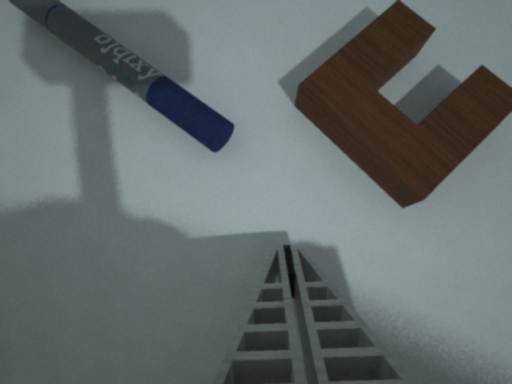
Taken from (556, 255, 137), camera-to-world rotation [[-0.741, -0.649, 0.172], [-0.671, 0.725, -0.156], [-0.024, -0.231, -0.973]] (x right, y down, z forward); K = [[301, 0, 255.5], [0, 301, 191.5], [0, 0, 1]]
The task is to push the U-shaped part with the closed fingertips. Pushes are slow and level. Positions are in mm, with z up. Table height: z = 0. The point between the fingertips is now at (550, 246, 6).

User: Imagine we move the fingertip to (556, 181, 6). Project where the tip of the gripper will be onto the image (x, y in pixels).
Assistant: (370, 139)

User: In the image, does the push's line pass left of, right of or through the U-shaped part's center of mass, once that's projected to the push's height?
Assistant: Through it

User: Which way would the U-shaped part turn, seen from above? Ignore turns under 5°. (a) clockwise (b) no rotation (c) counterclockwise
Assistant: b

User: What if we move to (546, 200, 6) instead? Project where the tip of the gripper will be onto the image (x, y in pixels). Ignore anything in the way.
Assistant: (362, 184)
